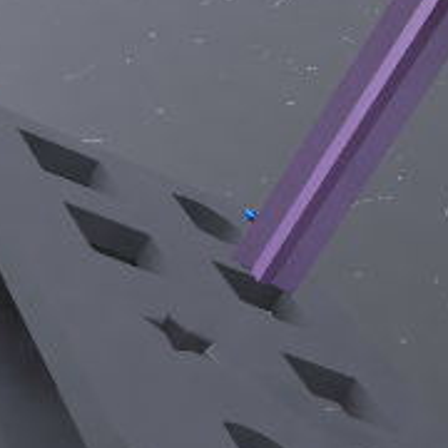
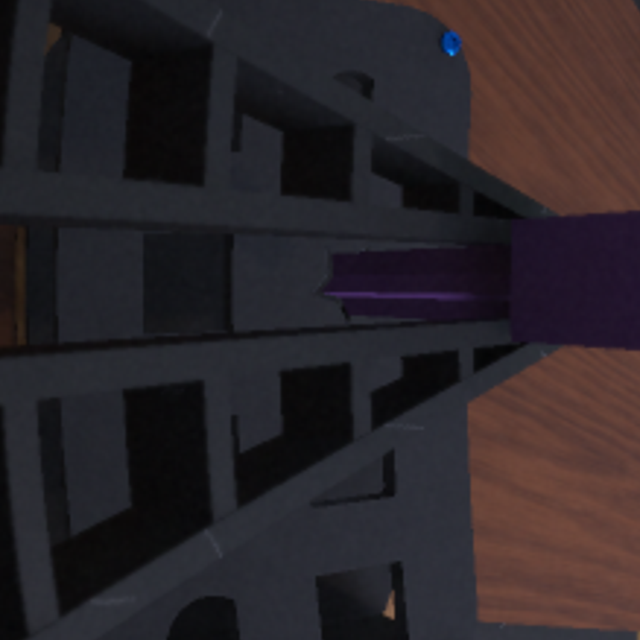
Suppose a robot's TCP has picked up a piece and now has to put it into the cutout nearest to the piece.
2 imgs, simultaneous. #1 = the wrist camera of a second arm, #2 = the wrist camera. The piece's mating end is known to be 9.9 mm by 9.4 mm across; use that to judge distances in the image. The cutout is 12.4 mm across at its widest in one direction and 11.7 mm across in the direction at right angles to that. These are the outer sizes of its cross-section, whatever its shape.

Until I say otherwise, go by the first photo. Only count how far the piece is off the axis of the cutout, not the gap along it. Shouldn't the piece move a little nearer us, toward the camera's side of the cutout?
Yes
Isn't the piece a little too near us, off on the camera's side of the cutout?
No
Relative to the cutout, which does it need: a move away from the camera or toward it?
toward
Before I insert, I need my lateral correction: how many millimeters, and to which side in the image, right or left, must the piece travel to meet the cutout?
4.6 mm, left
